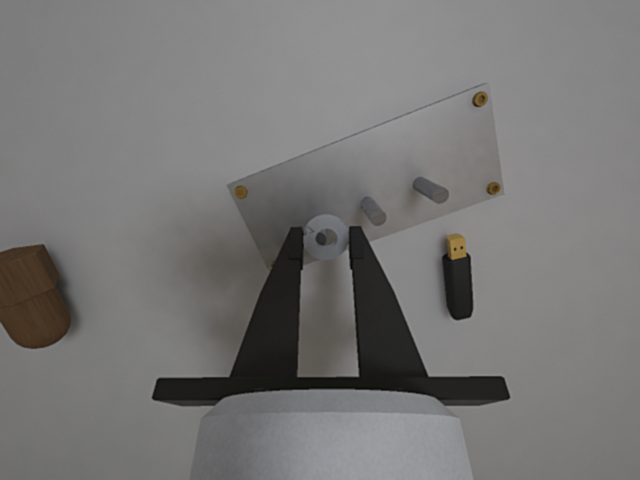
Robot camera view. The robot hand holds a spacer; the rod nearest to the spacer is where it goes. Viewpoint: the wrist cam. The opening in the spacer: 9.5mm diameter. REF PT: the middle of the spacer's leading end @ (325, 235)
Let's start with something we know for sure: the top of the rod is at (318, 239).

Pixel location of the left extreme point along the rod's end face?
(310, 240)
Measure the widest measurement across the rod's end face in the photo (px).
16 px
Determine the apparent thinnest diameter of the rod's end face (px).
15 px
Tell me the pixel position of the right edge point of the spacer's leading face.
(347, 232)
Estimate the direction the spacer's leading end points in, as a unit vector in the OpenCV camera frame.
[-0.10, -0.36, 0.93]
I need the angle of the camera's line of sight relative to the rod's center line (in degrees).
22°
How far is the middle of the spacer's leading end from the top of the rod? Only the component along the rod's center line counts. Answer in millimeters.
2.4 mm
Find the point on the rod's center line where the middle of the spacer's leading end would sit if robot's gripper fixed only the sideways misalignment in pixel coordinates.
(318, 241)
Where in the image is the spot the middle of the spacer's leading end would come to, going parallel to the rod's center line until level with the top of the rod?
(325, 233)
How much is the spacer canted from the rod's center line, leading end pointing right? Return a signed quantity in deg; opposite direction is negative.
-3
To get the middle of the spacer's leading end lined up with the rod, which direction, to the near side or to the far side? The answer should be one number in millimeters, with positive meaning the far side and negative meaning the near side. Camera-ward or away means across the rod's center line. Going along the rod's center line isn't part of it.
+2.4
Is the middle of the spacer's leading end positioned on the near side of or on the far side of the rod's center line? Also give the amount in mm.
near side, 2.4 mm
